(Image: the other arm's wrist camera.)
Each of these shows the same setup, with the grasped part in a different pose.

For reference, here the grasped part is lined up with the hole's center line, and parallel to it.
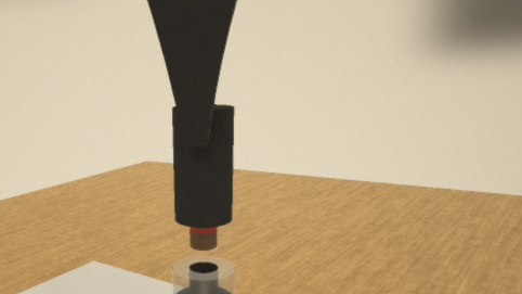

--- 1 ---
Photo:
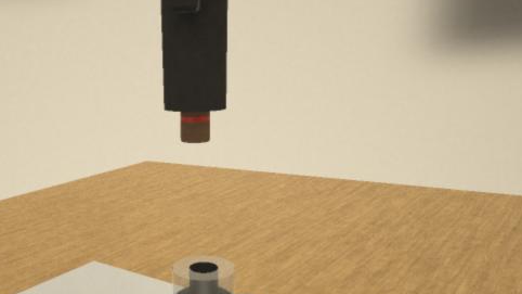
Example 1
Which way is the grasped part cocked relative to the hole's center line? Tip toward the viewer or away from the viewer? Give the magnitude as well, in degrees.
0.0 degrees
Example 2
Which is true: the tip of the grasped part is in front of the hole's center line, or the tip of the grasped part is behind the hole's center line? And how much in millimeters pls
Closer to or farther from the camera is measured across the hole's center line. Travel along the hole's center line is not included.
In front, 0.3 mm
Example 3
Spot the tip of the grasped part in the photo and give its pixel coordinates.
(195, 140)
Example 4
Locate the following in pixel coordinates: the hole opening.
(203, 267)

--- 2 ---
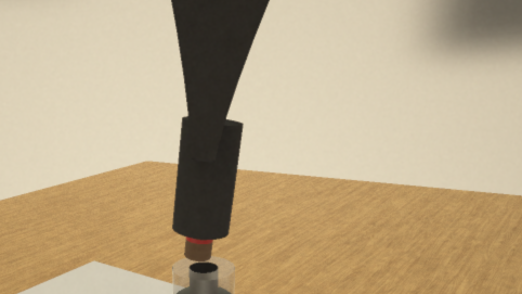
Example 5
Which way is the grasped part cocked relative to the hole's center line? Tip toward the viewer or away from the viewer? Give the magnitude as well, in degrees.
0.0 degrees
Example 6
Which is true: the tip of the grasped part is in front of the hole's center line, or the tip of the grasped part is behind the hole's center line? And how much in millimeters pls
Behind, 0.1 mm
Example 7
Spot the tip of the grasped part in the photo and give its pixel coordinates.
(197, 256)
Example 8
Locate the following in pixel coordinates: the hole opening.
(203, 267)

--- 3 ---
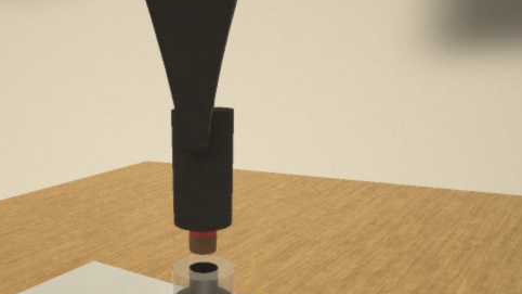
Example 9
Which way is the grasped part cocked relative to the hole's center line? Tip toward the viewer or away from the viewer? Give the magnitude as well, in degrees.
Toward, 0.4 degrees
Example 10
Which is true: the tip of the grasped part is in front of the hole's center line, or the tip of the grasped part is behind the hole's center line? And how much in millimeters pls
In front, 1.5 mm
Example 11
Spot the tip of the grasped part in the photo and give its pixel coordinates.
(202, 250)
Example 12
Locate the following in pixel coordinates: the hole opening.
(203, 267)

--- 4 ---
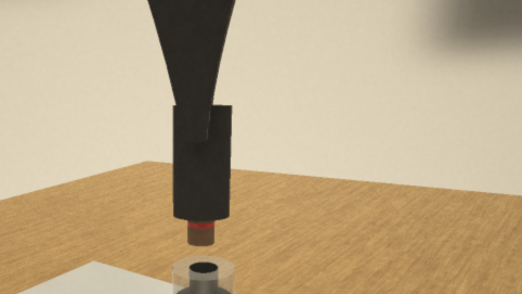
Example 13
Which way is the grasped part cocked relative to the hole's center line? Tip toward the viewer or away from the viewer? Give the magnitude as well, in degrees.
Toward, 6.3 degrees
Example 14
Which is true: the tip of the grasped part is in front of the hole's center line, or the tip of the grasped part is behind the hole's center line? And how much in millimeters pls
Behind, 1.5 mm
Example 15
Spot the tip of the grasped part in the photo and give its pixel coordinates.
(200, 243)
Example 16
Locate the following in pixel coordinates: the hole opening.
(203, 267)

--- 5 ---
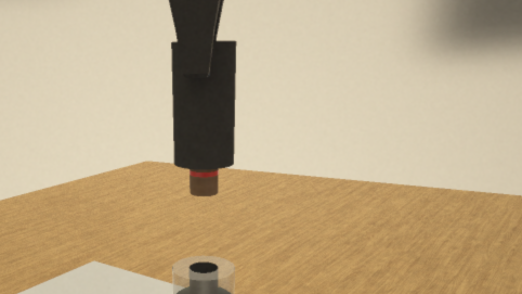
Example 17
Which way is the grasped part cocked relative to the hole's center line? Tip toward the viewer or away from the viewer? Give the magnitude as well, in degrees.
0.0 degrees
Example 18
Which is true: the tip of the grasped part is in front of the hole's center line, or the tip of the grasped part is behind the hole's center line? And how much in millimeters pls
0.0 mm
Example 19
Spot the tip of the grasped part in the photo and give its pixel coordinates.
(204, 193)
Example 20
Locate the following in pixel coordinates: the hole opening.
(203, 267)

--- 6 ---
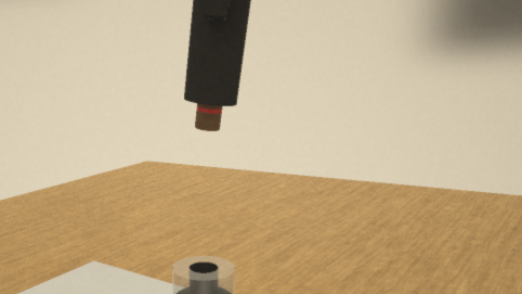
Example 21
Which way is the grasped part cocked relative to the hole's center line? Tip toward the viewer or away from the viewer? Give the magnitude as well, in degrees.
Away, 3.4 degrees
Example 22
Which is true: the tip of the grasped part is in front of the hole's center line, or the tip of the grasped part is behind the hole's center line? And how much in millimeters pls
Behind, 17.4 mm
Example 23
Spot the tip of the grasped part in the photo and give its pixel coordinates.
(207, 128)
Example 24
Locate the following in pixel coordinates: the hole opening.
(203, 267)
